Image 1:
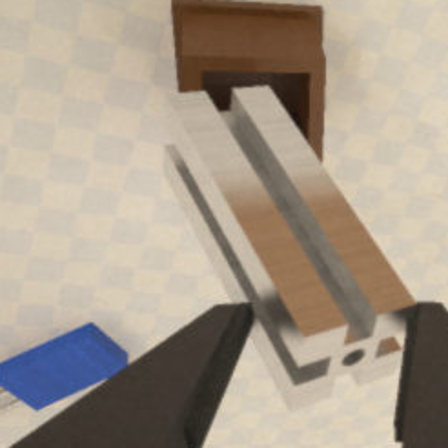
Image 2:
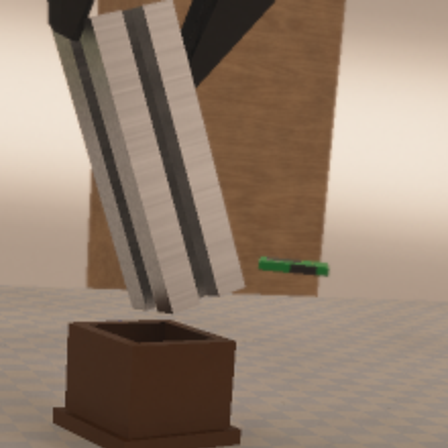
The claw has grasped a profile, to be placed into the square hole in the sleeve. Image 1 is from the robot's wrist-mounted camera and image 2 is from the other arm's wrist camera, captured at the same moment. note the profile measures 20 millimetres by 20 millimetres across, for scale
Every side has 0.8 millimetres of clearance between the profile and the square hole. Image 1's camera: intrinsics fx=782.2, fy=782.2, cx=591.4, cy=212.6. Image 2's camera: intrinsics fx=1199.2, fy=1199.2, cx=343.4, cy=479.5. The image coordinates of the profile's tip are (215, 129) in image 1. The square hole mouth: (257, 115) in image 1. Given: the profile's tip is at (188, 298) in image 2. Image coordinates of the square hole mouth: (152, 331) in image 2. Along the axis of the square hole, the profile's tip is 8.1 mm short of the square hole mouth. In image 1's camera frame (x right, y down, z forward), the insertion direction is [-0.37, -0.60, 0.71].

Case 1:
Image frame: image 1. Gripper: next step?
Tilt the profile's back end 16.8° left and 9.2° towards the camera, pivoting on its tip. Twist it 4.2° counterclockwise, as seen from its back end. Move the profile 8.5 mm right and 2.0 mm away from the camera. Then slide it straight in.

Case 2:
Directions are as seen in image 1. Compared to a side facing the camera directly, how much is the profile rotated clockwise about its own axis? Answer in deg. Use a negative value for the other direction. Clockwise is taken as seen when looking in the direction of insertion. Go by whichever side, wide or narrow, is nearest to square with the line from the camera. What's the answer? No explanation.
25.6

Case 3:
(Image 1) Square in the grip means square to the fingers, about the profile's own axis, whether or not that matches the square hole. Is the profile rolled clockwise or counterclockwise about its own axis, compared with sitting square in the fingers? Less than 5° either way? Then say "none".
Clockwise
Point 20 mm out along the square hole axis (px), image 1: (264, 165)
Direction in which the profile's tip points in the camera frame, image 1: [-0.59, -0.66, 0.47]
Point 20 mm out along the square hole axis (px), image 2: (157, 245)
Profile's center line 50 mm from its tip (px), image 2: (129, 81)
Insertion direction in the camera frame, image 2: [-0.10, 0.95, 0.28]
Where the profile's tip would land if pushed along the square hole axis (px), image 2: (186, 331)
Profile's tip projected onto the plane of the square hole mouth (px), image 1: (214, 109)
